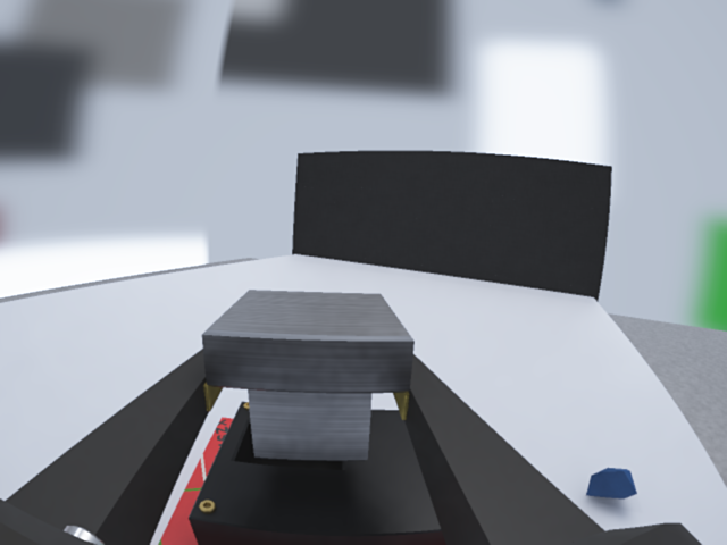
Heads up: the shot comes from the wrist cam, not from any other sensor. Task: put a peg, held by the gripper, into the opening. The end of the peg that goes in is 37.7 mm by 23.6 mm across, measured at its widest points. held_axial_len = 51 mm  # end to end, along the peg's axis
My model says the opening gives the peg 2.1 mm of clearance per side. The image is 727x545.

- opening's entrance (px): (291, 443)
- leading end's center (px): (311, 442)
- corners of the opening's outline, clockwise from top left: (248, 420), (341, 427), (342, 468), (233, 459)
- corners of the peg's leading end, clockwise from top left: (267, 424), (358, 426), (363, 460), (259, 457)
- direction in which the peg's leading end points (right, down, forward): [-0.05, 0.99, 0.15]
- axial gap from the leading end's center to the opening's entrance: 11.9 mm
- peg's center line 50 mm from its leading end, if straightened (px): (313, 311)
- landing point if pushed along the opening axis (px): (312, 466)
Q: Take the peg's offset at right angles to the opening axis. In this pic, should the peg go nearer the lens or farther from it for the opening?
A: Farther
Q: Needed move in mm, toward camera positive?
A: -14.1 mm
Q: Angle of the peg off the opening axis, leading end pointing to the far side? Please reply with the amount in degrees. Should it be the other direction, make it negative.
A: -1.9
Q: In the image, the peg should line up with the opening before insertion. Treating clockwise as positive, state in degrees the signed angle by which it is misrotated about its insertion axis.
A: -2.0°
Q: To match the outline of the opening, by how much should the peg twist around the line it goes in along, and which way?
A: Clockwise, 2.0°.
